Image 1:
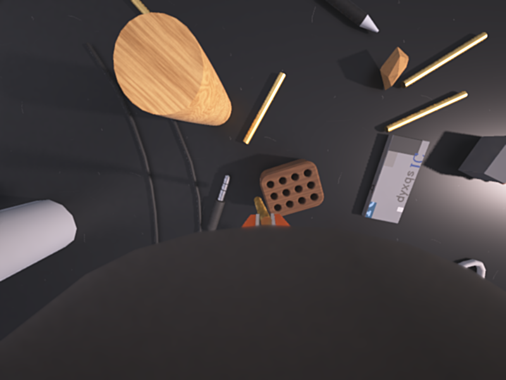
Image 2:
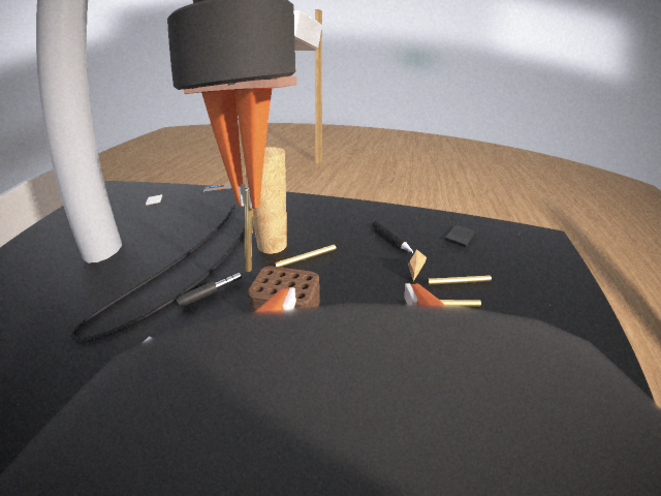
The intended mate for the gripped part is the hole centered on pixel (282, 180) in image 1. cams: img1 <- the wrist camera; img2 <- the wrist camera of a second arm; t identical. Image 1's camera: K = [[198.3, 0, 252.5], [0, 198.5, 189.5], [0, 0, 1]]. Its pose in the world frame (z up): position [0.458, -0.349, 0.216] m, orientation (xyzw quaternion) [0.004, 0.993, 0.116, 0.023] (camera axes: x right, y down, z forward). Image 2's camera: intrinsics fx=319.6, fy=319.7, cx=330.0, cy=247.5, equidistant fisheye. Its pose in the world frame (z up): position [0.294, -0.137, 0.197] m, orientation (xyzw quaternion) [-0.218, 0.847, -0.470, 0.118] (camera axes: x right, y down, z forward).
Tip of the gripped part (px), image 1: x=257, y=200
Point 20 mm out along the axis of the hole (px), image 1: x=284, y=185
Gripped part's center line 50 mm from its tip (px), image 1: x=262, y=212
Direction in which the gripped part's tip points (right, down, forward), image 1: [-0.05, -0.12, 0.99]
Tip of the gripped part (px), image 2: x=247, y=269
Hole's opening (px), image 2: x=281, y=273
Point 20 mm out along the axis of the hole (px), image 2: x=279, y=254
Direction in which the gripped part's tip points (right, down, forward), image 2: [-0.14, 0.86, 0.48]
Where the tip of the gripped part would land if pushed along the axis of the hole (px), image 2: x=248, y=275
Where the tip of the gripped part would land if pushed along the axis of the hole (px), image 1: x=257, y=198
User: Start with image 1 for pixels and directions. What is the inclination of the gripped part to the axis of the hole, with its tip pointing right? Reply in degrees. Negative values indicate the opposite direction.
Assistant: -5
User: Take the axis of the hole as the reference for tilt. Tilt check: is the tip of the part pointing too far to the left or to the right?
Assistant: left
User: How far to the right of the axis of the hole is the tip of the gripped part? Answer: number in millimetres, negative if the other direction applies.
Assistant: -23.4
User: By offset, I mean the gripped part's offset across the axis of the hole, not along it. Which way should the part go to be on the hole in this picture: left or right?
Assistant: right
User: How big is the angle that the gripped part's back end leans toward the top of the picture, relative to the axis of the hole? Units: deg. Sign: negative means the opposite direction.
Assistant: 6
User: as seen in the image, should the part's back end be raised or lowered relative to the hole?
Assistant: it should be lowered.
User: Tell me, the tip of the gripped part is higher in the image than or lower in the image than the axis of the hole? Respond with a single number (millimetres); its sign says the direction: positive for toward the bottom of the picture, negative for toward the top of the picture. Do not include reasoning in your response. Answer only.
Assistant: 17.3
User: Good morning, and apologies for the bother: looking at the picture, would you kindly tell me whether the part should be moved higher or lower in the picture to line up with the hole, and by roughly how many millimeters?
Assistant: Higher, by 17.3 mm
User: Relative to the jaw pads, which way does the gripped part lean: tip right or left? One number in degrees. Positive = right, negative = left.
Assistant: -6
